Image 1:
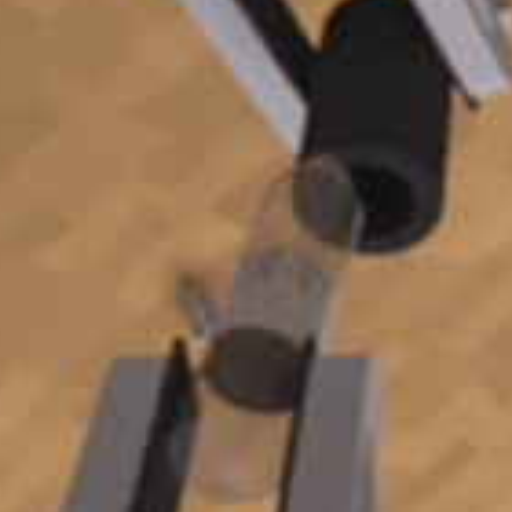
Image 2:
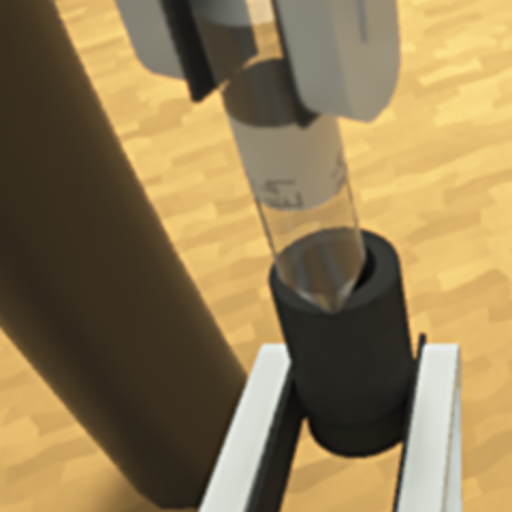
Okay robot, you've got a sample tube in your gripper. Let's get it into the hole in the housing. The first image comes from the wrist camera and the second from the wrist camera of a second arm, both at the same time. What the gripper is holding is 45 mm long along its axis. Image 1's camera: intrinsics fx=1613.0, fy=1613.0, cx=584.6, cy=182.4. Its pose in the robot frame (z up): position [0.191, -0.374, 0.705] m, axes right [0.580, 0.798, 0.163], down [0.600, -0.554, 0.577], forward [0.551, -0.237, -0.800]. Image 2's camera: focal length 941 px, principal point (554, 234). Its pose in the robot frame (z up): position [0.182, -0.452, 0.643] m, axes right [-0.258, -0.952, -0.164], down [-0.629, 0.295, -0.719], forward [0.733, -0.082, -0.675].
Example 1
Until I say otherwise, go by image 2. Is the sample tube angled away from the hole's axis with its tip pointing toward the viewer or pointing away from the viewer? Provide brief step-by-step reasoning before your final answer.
Tip at (332, 304)
30 mm back along its center line: (284, 120)
If it were straight, that would be at (287, 93)
The difference has a component of 23.1 px toward the viewer
At about 5.64 px/mm, that's 23.1 / 5.64 = 4.1 mm
Its tail end leans asin(4.1 / 30) = 8° that way, so its tip points away from the viewer
=> Away
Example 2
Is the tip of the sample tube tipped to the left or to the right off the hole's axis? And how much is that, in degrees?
Right, 1 degree
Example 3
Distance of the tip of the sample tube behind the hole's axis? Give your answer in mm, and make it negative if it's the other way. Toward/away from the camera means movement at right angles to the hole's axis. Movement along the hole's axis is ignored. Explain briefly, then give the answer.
Image 2: tip at (332, 304), hole at (334, 267)
Image 1: tip at (329, 161), hole at (367, 202)
Let g be the gap along the axis, d the offset away from image 2's camera, and s the offset to the right in image 2
s ≈ -1.1 mm
In image 2 it looks -4.3 mm out along the axis: 0.74 g + 0.68 d = -4.3
In image 1 it looks -4.4 mm across the axis (right is positive): 0.76 d - 0.65 s = -4.4
Solving: g = 0.4 mm, d = -6.7 mm
=> -6.7
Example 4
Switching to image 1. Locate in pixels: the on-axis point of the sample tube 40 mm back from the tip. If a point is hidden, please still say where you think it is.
(240, 420)
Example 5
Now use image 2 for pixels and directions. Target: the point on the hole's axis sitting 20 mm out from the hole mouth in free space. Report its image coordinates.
(307, 138)
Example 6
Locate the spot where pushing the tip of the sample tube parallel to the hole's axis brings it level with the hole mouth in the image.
(333, 306)
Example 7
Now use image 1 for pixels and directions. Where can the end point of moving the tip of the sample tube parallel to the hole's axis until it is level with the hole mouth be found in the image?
(329, 159)
